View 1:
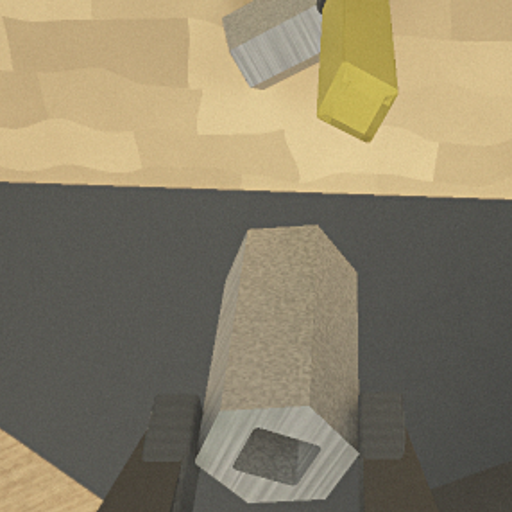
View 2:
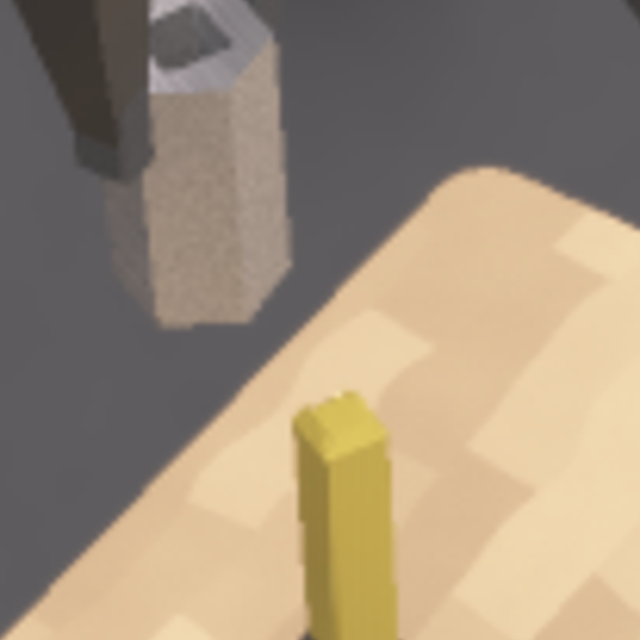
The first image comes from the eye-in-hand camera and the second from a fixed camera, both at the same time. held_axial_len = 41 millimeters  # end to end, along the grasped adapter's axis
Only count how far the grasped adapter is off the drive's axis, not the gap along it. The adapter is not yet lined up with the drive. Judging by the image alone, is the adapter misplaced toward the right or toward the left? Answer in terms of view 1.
Toward the left

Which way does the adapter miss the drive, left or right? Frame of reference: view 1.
left

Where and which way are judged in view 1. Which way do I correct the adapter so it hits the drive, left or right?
right

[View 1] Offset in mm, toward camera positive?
-30 mm

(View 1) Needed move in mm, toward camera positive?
30 mm

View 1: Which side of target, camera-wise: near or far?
Far.

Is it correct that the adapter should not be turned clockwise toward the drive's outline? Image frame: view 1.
No

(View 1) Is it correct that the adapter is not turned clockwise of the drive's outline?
Yes

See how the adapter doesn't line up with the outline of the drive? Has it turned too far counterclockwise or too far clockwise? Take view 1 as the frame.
counterclockwise
